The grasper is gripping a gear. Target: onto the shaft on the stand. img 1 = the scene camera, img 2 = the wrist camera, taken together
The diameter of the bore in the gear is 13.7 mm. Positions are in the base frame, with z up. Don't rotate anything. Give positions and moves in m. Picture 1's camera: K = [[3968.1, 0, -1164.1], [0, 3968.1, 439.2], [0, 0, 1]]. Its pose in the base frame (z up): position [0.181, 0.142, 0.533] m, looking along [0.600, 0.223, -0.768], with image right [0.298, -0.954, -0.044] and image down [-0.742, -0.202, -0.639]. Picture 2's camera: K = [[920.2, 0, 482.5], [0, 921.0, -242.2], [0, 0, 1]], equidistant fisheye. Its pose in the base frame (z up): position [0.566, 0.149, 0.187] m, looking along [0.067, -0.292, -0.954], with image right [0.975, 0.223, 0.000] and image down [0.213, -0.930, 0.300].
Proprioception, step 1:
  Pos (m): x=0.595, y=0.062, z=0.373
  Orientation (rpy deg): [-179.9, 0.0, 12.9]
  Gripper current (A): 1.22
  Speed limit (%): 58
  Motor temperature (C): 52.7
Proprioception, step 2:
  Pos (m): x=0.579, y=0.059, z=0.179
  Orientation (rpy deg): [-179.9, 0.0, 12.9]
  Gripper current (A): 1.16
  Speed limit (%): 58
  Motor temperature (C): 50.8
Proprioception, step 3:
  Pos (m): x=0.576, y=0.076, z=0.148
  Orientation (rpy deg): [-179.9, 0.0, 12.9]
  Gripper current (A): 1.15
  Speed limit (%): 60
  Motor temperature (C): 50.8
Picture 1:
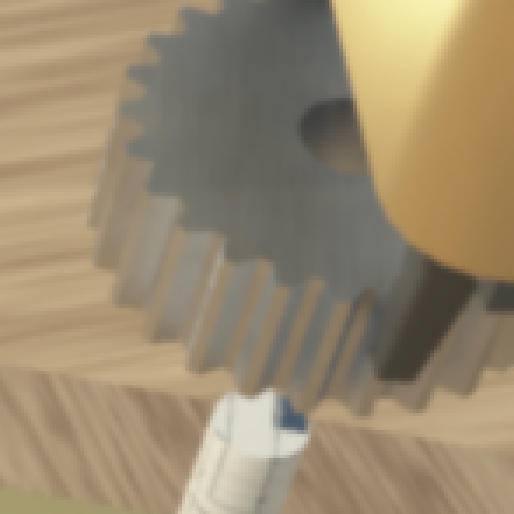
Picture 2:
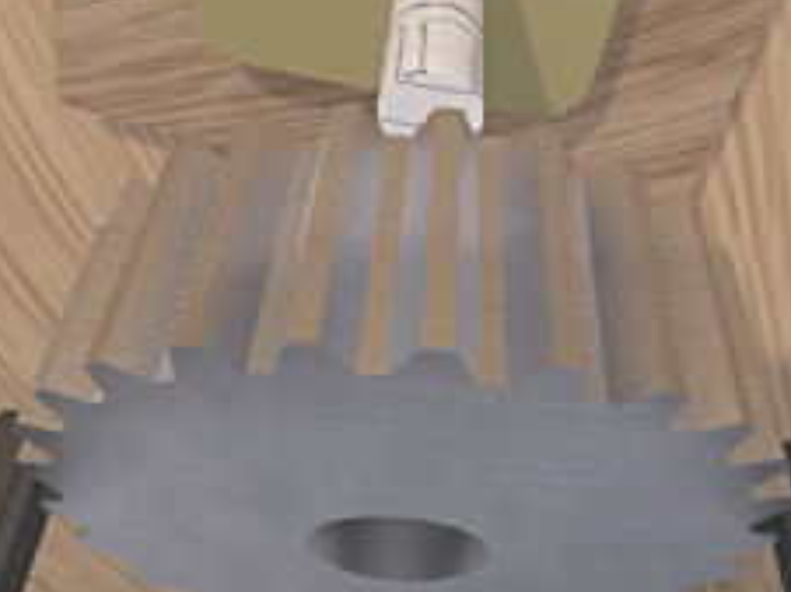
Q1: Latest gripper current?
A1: 1.15 A

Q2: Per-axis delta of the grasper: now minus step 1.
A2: x=-0.019, y=0.014, z=-0.225

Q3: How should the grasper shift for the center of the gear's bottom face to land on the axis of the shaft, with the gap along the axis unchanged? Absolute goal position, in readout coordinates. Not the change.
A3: x=0.576, y=0.075, z=0.148

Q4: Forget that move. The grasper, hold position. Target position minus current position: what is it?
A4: x=0.000, y=0.000, z=0.000
